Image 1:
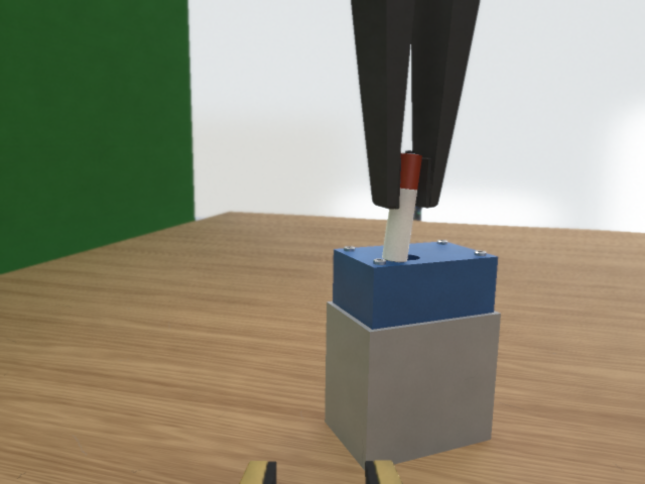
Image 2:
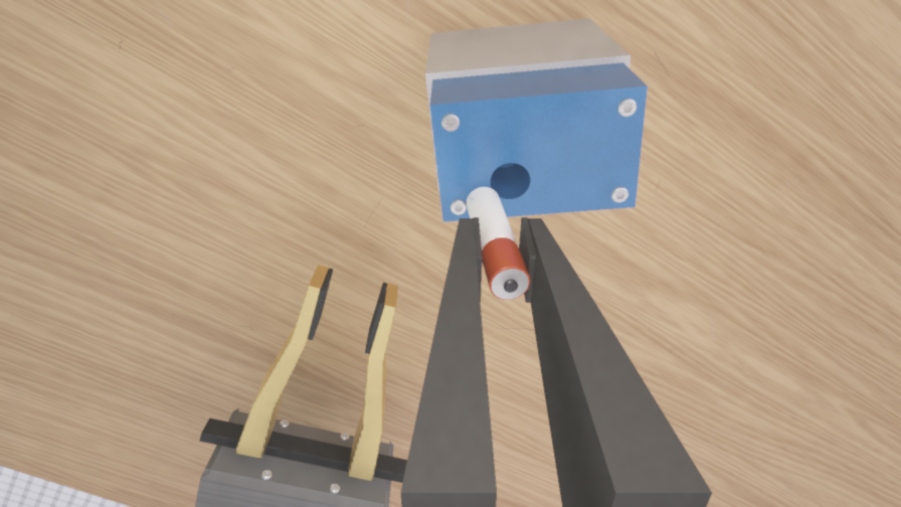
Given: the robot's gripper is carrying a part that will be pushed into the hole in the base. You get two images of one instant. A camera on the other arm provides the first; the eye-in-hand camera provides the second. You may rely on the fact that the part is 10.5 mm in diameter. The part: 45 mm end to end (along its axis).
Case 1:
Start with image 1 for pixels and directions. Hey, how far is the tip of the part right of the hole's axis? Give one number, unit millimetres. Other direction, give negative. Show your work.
Tip at (394, 260), hole at (405, 257)
Gap along the axis ≈ 0.7 mm
Pushed straight in, it lands at (394, 261)
Its miss has a component of 10.9 px left
Scale that way ≈ 2.38 px/mm
Offset = 10.9 / 2.38 = 4.6 mm
Answer: -4.6

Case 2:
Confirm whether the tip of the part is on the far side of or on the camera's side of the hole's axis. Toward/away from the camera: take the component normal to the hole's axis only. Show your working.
Image 1: tip at (394, 260), hole at (405, 257)
Image 2: tip at (482, 201), hole at (510, 181)
Let g be the gap along the axis, d the offset away from image 1's camera, and s the offset to the right in image 1
s ≈ -4.6 mm
In image 1 it looks -1.4 mm out along the axis: 0.98 g + 0.21 d = -1.4
In image 2 it looks 4.3 mm out along the axis: 0.45 g - 0.68 d + 0.58 s = 4.3
Solving: g = 0.7 mm, d = -9.8 mm
Answer: camera's side

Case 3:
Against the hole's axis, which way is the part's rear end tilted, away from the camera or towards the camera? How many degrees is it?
3 degrees away

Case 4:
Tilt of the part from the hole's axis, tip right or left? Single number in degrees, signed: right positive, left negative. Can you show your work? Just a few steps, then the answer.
Tip at (394, 260)
30 mm back along its center line: (404, 188)
If it were straight, that would be at (397, 187)
The difference has a component of 7.3 px right
At about 2.48 px/mm, that's 7.3 / 2.48 = 2.9 mm
Its rear end leans asin(2.9 / 30) = 6° that way, so its tip points left
Answer: -6
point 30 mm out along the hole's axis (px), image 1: (408, 187)
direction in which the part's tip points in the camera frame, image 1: [-0.12, 0.98, 0.15]
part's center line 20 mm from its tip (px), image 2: (493, 234)
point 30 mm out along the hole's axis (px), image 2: (520, 231)
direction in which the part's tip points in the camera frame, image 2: [-0.11, -0.53, 0.84]
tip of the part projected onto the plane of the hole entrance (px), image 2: (482, 200)

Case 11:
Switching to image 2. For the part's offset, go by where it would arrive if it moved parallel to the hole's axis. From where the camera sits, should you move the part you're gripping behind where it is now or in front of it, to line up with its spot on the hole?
In front

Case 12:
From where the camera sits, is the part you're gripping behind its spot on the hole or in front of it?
Behind
